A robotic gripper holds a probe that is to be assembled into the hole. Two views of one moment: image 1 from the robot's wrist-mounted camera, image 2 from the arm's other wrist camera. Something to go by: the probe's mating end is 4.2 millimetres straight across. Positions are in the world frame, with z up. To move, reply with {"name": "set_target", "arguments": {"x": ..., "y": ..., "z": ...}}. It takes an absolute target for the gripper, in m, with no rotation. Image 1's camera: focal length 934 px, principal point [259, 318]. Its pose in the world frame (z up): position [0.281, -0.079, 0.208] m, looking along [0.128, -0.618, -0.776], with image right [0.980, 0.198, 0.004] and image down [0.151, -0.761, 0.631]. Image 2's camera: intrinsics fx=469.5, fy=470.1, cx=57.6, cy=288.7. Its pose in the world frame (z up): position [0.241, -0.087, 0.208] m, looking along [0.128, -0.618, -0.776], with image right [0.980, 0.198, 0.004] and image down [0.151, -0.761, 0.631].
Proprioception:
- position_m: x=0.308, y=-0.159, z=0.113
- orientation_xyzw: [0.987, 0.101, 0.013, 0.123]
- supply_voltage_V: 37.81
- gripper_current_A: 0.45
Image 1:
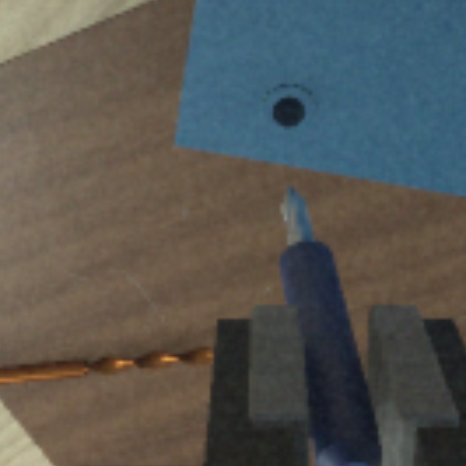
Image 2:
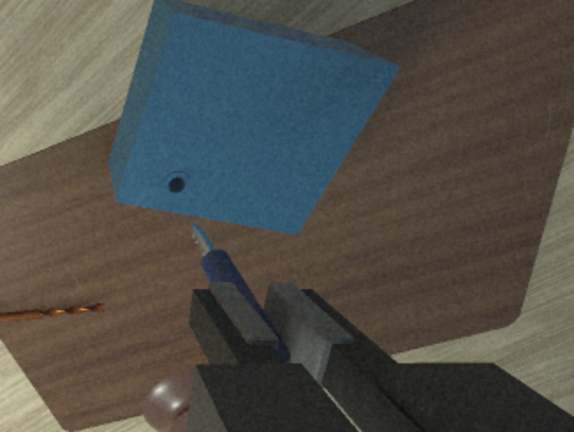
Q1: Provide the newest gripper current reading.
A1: 0.45 A

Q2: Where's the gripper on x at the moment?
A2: 0.308 m

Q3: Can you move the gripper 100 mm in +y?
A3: {"name": "set_target", "arguments": {"x": 0.308, "y": -0.059, "z": 0.113}}
